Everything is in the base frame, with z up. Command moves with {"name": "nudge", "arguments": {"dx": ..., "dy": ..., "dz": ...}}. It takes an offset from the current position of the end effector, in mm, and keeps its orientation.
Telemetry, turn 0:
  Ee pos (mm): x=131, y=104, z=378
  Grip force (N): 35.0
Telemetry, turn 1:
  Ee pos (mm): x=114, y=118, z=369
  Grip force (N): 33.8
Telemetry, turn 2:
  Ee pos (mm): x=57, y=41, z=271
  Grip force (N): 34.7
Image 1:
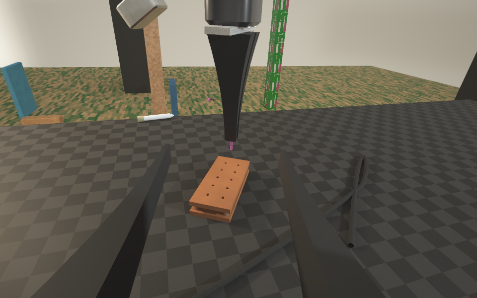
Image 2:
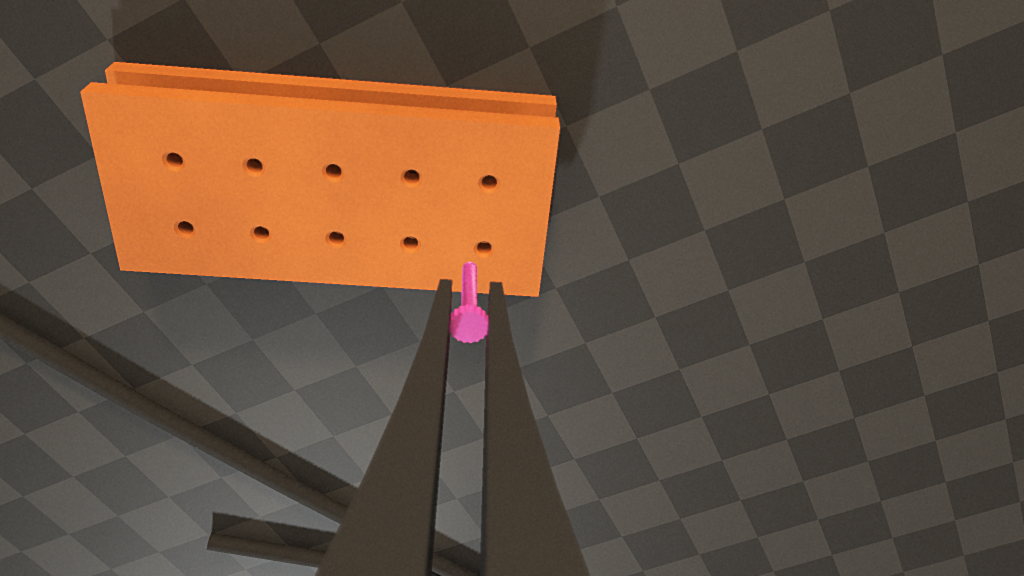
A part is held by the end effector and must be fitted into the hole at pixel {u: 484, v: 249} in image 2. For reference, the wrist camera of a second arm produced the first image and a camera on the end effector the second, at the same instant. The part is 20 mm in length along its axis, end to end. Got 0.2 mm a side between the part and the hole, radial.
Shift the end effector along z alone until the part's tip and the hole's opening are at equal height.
{"name": "nudge", "arguments": {"dx": 0, "dy": 0, "dz": -22}}

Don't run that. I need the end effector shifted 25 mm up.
{"name": "nudge", "arguments": {"dx": 0, "dy": 0, "dz": 25}}

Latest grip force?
34.7 N
